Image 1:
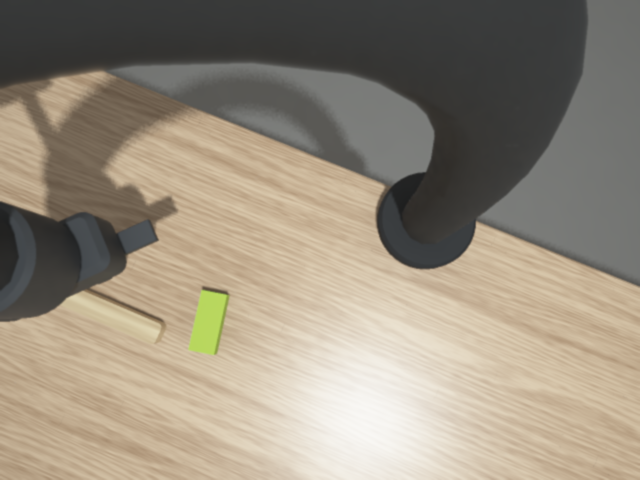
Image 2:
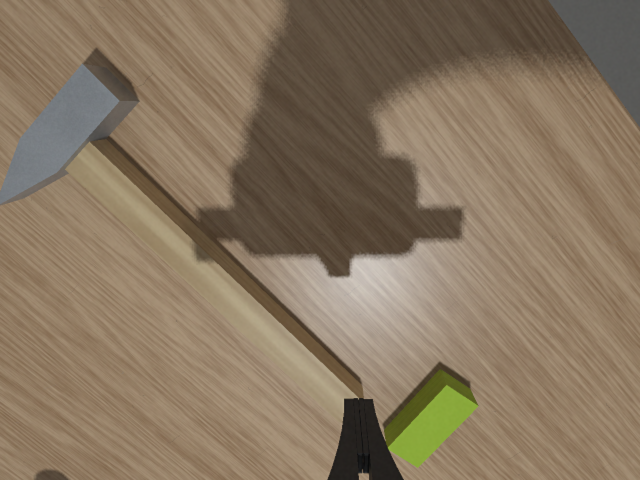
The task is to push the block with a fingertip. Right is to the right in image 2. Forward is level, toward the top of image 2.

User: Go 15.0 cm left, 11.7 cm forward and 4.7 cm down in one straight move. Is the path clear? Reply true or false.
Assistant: true
